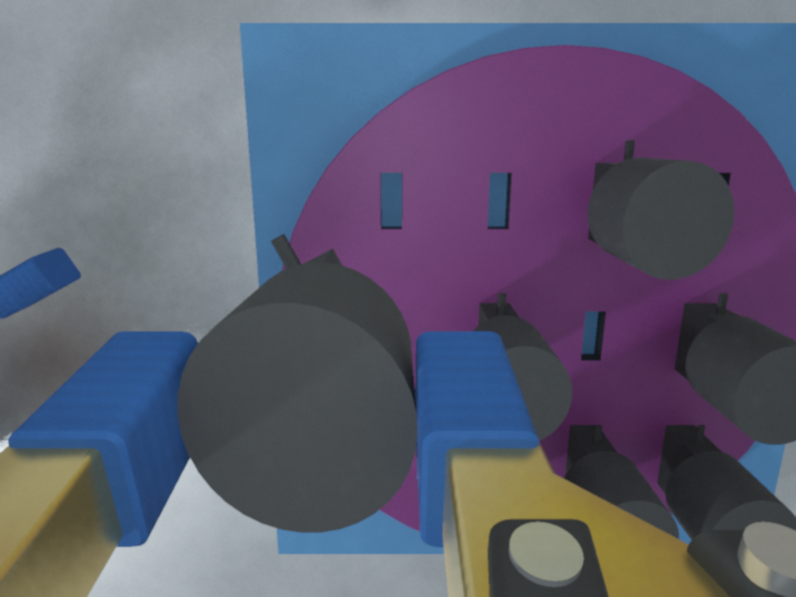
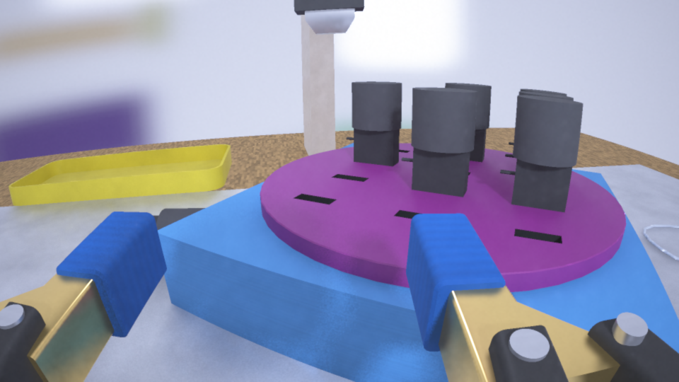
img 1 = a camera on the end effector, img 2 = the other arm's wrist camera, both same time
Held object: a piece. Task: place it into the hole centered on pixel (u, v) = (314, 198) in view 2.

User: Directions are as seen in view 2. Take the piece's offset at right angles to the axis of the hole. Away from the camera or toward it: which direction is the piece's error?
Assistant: Toward the camera.

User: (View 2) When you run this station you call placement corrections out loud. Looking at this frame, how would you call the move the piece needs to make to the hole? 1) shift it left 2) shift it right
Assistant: 1
